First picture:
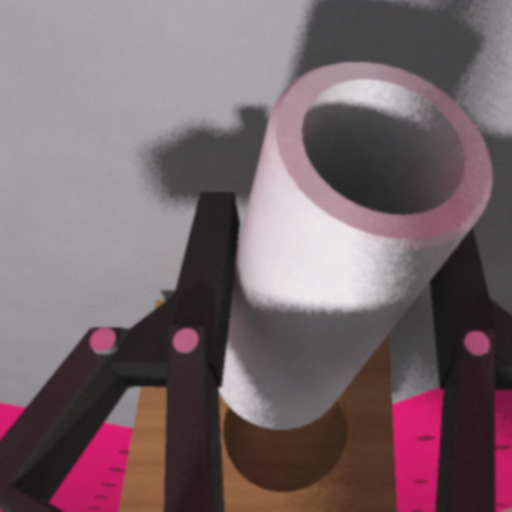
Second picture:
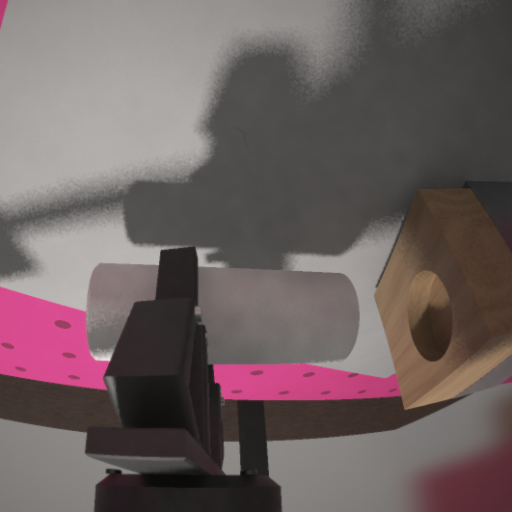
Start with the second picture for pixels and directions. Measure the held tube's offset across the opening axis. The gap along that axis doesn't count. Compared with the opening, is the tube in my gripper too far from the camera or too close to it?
It's too far from the camera.
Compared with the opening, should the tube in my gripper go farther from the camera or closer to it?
It should go closer to the camera.
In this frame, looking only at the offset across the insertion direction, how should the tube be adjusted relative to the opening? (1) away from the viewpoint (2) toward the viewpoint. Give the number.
2
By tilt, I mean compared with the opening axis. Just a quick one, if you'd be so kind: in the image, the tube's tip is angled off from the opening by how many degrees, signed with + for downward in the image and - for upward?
+6°
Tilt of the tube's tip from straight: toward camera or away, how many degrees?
Away, 12°
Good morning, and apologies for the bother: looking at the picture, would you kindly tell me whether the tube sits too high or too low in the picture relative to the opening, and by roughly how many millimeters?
Too high, by 5.1 mm
